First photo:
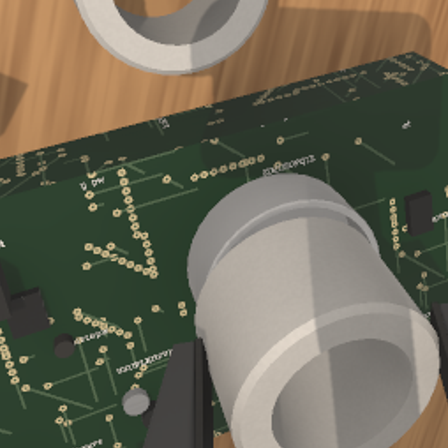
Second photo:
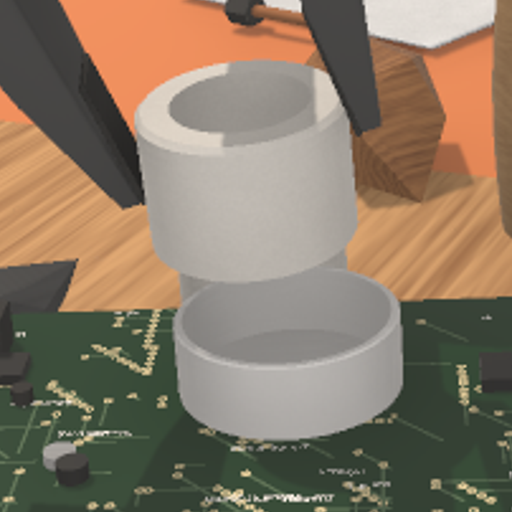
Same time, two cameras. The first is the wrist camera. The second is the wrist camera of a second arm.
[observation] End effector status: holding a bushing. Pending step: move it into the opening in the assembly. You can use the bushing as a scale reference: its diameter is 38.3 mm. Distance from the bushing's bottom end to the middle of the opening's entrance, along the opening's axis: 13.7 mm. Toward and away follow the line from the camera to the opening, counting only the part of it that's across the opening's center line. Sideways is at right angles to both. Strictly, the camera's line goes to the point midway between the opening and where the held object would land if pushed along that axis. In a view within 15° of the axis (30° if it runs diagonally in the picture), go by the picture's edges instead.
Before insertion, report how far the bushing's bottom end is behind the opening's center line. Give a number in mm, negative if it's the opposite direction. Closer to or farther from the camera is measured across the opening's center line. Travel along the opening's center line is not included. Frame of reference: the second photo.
8.4
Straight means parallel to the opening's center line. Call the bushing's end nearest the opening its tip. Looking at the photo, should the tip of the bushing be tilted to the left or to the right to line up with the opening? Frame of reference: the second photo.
To the left.
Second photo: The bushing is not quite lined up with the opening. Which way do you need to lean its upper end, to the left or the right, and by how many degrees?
To the right, 2°
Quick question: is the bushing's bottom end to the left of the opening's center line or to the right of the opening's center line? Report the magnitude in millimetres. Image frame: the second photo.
left, 4.6 mm
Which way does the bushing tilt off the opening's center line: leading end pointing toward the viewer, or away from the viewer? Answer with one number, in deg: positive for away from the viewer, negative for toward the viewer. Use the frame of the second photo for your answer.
5
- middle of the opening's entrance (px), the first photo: (296, 287)
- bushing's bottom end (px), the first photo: (290, 300)
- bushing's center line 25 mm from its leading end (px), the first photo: (341, 395)
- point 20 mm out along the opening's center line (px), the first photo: (333, 342)
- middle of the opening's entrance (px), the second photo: (286, 312)
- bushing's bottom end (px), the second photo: (255, 228)
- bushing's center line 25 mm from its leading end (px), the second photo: (240, 106)
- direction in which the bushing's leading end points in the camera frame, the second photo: [0.09, 0.89, 0.44]
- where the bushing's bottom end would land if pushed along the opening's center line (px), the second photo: (260, 294)
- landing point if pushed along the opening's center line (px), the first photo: (267, 264)
